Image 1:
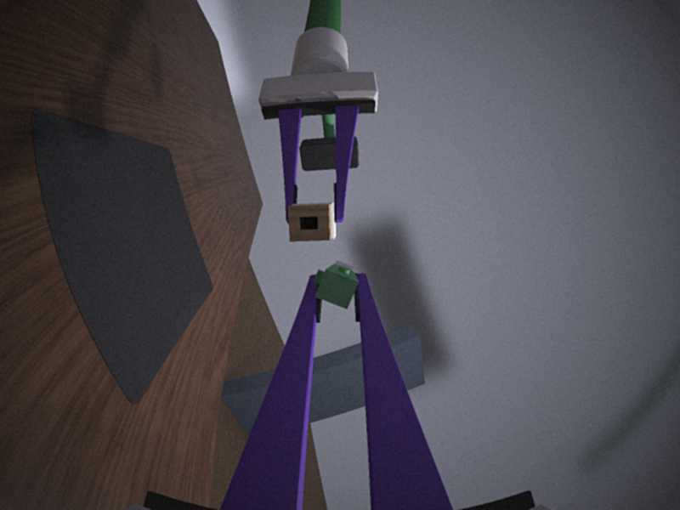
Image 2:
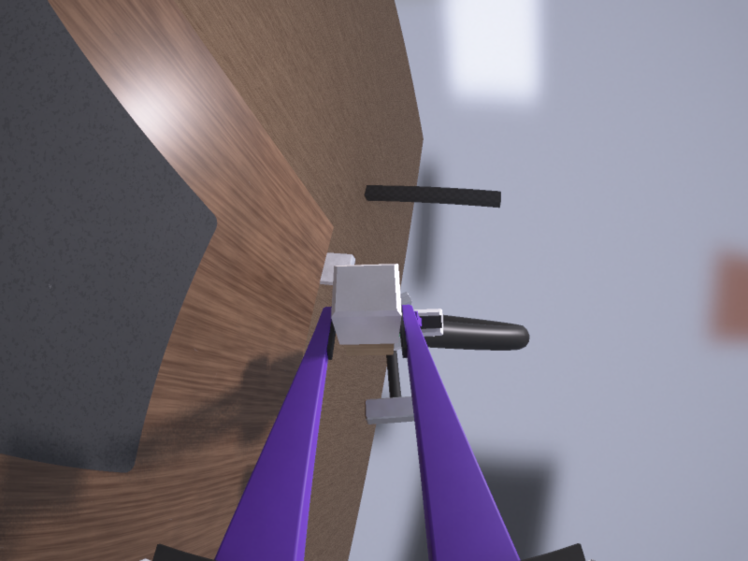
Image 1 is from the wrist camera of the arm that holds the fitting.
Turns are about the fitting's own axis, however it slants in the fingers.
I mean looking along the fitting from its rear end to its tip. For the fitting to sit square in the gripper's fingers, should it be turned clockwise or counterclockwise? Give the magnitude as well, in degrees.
counterclockwise, 23°

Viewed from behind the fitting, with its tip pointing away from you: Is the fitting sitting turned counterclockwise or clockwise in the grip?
clockwise

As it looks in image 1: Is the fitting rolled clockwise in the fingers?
yes
